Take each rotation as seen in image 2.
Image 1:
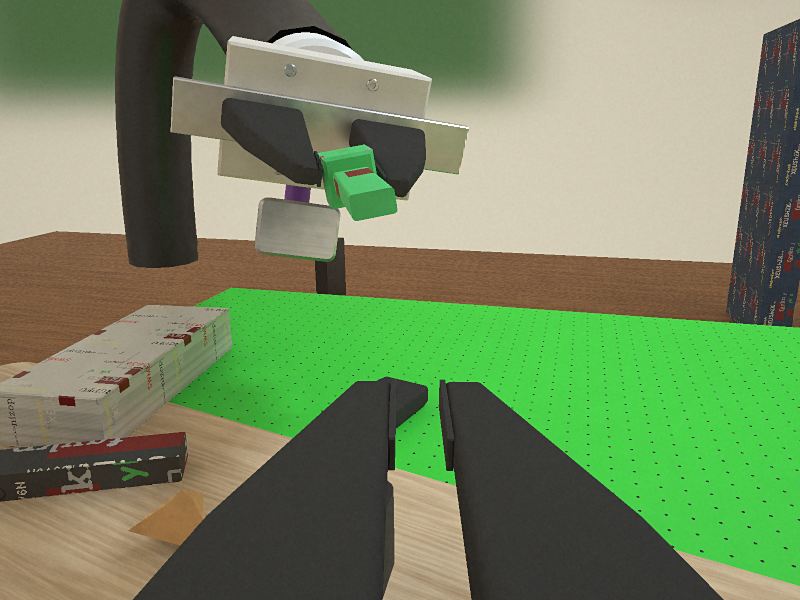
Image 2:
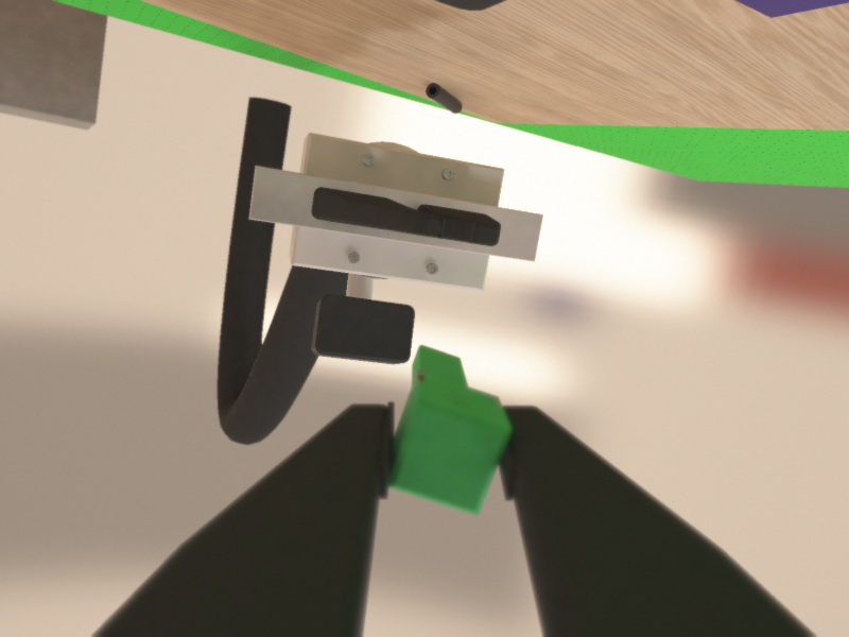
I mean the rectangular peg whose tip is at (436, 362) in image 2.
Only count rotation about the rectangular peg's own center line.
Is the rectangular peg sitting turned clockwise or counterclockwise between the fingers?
clockwise
